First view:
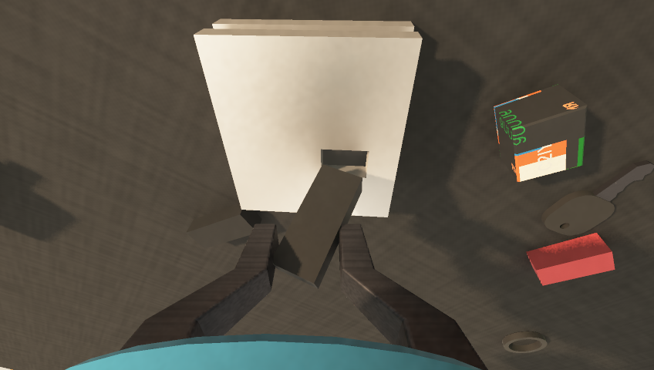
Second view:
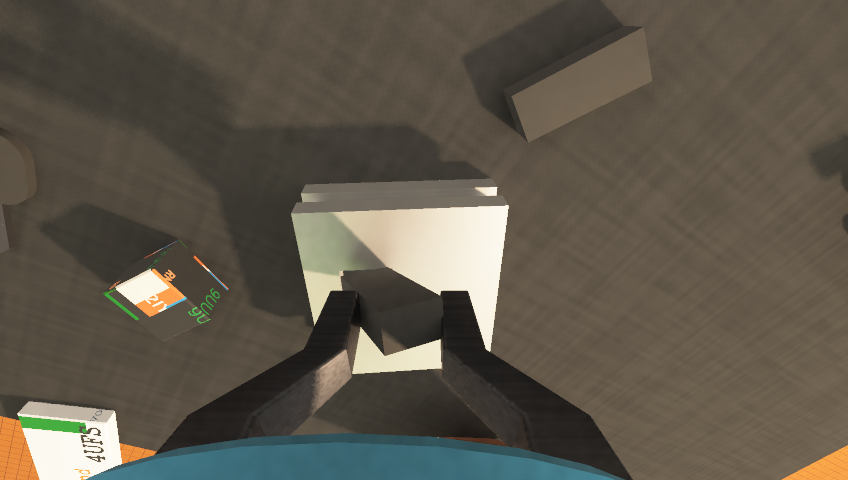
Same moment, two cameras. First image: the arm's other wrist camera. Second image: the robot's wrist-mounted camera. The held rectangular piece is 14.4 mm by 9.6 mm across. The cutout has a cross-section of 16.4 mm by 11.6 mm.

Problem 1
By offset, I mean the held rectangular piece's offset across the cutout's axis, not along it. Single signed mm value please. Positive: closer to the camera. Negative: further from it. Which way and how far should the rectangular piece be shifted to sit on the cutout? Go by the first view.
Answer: 2.7

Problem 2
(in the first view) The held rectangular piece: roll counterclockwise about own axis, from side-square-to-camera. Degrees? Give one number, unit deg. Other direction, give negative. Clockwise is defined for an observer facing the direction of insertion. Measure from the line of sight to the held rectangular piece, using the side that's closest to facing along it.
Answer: 15

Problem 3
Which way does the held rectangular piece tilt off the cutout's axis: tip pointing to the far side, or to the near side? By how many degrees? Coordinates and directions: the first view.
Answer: Near side, 23°

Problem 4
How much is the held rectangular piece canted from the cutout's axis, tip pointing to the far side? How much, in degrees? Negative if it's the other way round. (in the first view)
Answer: -23

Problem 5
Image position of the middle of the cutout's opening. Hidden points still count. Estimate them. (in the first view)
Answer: (344, 164)

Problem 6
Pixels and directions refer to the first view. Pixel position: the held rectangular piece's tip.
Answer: (342, 177)

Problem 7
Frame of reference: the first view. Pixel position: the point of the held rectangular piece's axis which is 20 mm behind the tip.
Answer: (317, 228)

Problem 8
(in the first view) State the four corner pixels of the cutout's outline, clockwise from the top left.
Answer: (320, 149), (369, 151), (366, 177), (321, 175)

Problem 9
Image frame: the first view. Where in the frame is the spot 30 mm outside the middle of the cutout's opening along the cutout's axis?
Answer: (340, 228)

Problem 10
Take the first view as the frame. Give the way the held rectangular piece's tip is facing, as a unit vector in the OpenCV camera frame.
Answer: [0.42, -0.82, 0.39]

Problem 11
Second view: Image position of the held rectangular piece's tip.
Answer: (366, 286)

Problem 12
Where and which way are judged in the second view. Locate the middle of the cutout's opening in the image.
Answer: (367, 284)

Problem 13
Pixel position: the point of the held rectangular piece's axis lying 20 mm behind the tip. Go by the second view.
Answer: (388, 305)

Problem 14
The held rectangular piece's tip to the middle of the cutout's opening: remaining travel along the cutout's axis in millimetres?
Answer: 4.5 mm

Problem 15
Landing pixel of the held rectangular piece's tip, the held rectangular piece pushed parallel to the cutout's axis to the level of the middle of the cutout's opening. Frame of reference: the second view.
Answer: (367, 277)

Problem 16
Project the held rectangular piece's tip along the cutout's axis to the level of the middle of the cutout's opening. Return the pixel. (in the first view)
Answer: (343, 170)
